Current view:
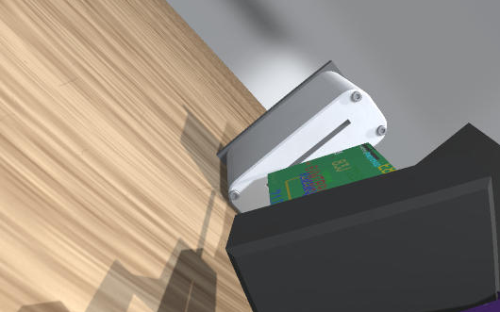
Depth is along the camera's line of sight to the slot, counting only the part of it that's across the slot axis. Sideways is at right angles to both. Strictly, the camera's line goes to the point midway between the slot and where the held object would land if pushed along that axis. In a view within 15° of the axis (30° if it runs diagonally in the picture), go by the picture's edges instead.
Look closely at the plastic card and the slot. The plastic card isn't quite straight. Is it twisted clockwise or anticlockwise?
clockwise

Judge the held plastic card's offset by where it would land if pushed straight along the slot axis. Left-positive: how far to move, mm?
3.6 mm

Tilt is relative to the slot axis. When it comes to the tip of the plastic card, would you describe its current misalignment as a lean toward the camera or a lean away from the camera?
Away

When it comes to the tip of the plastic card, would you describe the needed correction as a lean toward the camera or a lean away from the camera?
Toward
